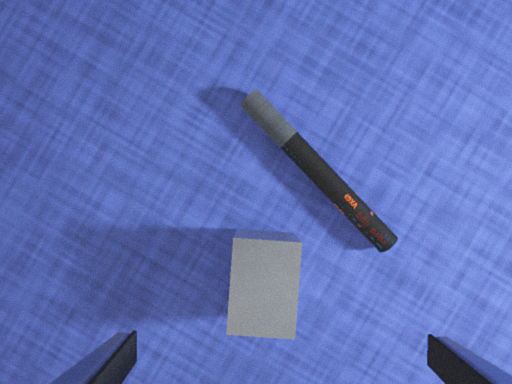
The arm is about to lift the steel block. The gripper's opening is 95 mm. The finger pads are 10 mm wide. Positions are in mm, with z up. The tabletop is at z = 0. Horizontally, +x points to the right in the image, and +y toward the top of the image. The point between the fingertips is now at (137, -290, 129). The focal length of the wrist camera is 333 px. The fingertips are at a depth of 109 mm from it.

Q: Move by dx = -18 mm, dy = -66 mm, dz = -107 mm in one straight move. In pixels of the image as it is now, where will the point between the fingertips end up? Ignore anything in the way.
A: (241, 369)

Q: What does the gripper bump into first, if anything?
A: Nothing

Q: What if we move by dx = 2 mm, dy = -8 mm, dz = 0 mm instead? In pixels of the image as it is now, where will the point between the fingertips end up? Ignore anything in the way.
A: (287, 371)

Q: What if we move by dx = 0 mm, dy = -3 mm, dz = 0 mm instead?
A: (282, 355)

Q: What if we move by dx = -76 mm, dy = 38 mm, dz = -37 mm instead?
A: (101, 221)

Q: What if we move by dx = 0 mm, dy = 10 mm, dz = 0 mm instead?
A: (282, 316)
